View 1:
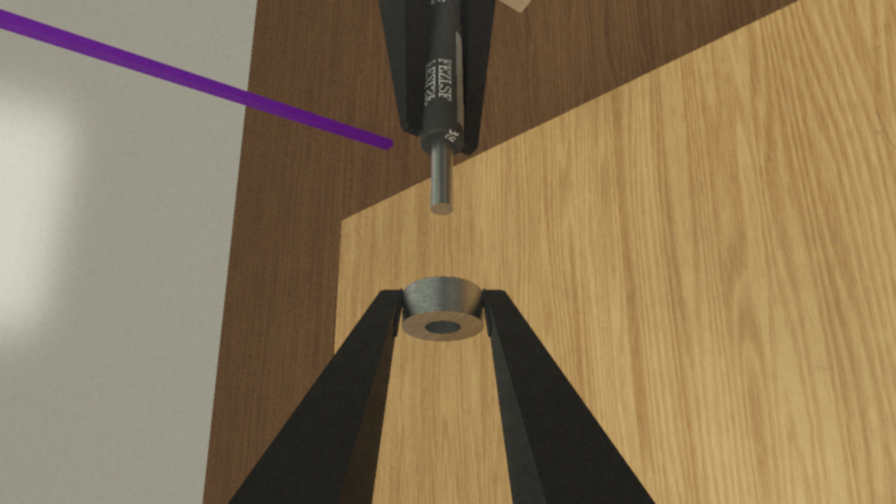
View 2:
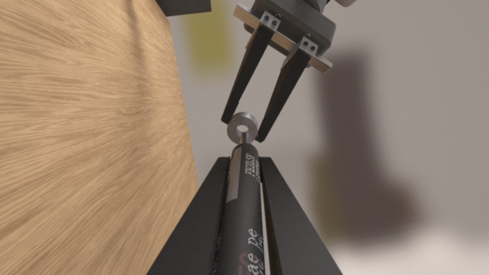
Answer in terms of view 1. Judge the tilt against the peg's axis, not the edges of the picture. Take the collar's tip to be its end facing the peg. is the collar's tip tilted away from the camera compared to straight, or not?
yes

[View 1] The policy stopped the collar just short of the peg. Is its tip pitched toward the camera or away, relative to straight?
Its tip is pitched away from the camera.

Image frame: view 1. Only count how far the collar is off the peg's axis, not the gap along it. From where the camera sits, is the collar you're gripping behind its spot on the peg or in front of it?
Behind

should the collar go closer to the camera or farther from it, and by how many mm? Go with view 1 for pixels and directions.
closer to the camera, 6.7 mm

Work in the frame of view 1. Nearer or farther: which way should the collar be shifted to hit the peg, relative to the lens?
Nearer
